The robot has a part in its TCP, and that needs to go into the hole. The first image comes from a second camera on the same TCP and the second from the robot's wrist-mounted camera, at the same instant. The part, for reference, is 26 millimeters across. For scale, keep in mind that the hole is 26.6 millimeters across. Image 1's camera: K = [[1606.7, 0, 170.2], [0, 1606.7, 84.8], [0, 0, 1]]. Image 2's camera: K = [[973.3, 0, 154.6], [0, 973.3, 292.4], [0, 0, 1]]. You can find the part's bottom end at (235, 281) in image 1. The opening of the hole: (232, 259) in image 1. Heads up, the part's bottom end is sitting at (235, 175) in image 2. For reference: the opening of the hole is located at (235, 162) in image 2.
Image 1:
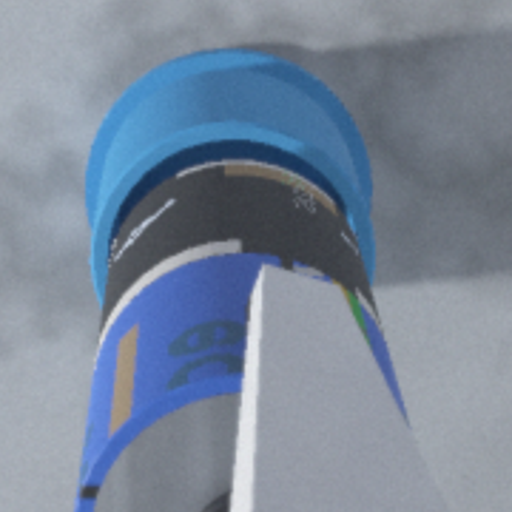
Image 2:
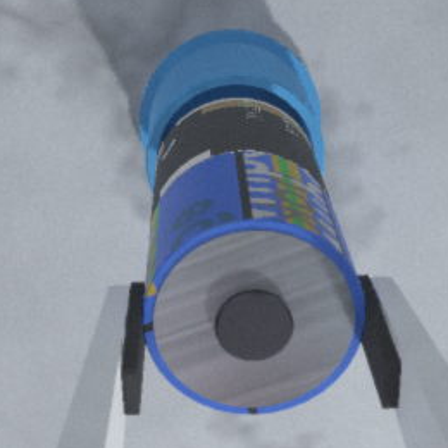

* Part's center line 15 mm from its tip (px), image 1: (239, 341)
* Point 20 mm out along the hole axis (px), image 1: (238, 336)
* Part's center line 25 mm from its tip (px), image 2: (242, 237)
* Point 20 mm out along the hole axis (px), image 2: (240, 206)
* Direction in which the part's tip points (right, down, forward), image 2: [0.03, -0.45, 0.89]
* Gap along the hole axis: 6.7 mm
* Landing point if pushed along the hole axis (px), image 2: (233, 162)
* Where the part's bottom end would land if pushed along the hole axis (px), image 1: (234, 257)

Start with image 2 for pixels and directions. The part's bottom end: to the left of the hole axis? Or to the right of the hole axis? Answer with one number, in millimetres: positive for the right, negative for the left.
-0.3

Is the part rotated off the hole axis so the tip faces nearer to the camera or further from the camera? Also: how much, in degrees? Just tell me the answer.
0°

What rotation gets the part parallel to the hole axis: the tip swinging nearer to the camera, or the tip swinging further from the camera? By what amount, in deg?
0°
